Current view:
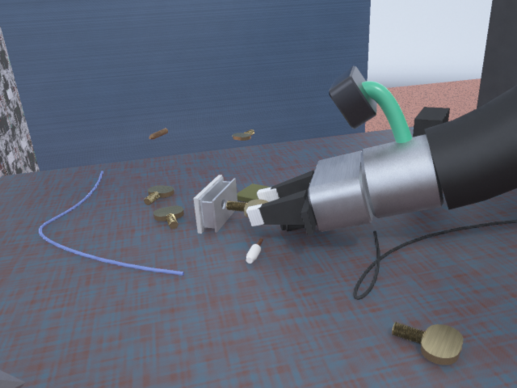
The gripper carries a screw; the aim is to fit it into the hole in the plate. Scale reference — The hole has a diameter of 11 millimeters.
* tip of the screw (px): (227, 205)
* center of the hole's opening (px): (223, 203)
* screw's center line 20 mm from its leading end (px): (245, 207)
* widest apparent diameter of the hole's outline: 10 px
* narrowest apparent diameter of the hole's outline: 4 px
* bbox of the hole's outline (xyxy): [221, 198, 225, 209]
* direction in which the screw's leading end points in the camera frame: [-0.96, -0.11, 0.26]
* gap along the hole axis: 6.7 mm
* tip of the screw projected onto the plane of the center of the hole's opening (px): (221, 204)

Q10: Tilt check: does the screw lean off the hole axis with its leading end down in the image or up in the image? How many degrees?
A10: up, 1.4 deg

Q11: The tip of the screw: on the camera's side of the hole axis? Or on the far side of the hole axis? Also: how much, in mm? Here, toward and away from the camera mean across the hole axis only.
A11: Can't tell exactly from this view: probably between 16.0 mm to the camera's side and 3.0 mm to the camera's side. A closer look or another angle would help.
